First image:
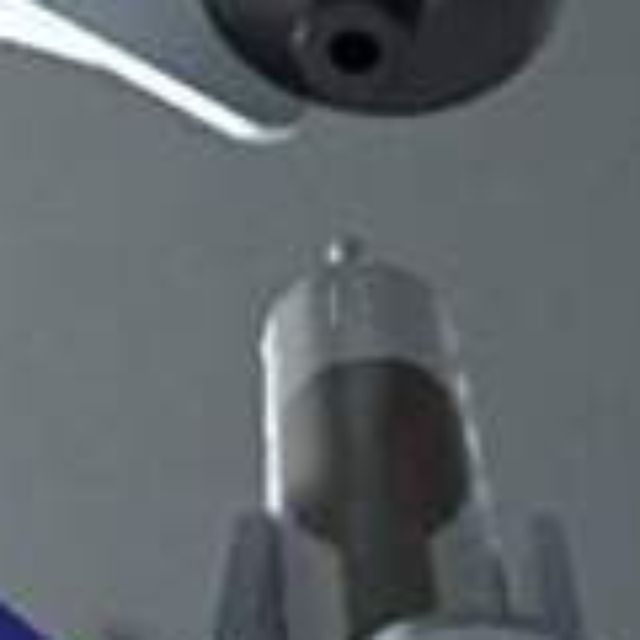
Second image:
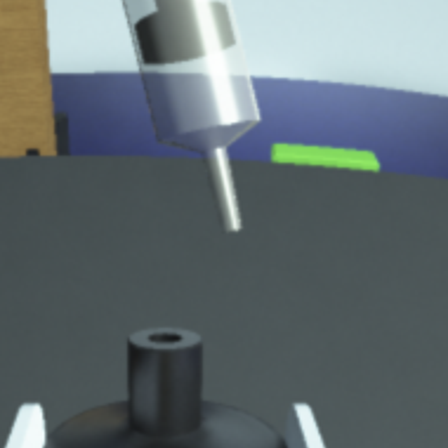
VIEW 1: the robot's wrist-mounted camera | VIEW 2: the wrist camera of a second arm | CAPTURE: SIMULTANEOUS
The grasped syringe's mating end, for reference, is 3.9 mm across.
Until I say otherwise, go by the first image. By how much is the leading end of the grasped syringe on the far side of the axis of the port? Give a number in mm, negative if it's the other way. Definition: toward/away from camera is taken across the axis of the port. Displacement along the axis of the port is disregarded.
11.8
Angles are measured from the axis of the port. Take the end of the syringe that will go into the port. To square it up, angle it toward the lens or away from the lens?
Toward the lens
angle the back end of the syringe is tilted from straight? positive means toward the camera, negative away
+11°
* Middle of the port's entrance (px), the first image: (354, 51)
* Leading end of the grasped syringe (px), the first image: (348, 251)
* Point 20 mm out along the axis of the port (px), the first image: (325, 173)
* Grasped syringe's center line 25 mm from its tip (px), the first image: (367, 405)
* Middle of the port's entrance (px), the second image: (165, 338)
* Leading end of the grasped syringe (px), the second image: (231, 230)
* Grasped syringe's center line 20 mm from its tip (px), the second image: (202, 105)
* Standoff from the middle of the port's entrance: 15.5 mm
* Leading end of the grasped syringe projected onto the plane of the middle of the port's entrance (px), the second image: (229, 325)
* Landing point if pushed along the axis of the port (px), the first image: (367, 155)
